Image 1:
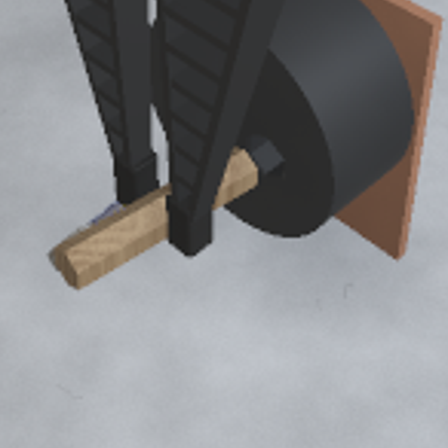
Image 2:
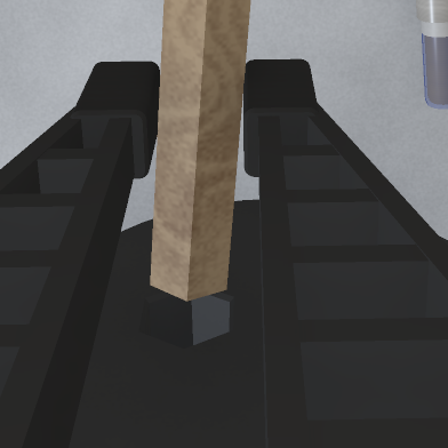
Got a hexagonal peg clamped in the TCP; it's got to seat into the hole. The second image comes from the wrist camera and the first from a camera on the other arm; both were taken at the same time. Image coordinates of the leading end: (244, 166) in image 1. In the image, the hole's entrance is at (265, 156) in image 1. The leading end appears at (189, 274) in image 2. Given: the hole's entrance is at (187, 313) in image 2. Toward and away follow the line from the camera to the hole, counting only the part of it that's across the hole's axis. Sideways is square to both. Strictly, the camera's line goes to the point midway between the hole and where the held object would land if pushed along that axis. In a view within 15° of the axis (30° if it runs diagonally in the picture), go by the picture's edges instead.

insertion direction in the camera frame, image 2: [0.01, 0.95, 0.32]
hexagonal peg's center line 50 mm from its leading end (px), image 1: (110, 243)
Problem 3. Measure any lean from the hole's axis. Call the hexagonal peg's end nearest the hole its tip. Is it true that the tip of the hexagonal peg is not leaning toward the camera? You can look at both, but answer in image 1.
No
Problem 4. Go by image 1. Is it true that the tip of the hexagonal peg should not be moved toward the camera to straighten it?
Yes
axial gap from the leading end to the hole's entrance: 9 mm
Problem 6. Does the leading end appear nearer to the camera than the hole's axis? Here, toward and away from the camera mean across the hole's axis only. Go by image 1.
yes
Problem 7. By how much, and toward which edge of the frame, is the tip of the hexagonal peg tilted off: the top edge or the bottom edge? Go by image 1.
5° toward the bottom edge
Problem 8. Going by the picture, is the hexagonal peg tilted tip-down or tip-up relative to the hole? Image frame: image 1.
tip-down
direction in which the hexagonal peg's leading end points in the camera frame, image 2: [-0.08, 0.94, 0.34]
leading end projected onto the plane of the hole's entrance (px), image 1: (263, 152)
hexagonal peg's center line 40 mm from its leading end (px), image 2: (205, 43)
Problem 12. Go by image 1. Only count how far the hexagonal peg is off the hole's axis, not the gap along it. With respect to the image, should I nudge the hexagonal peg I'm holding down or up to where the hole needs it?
down
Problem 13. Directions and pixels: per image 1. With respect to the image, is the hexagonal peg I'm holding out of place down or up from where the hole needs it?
up
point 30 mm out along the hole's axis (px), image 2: (180, 151)
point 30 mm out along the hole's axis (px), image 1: (195, 206)
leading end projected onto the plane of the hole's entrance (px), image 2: (191, 319)
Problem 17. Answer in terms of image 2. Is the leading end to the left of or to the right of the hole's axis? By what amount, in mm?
right, 1 mm
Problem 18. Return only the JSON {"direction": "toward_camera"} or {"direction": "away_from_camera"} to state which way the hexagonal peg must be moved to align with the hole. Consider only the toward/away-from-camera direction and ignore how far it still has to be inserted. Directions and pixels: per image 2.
{"direction": "away_from_camera"}
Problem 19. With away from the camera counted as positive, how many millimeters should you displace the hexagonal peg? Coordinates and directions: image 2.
2 mm
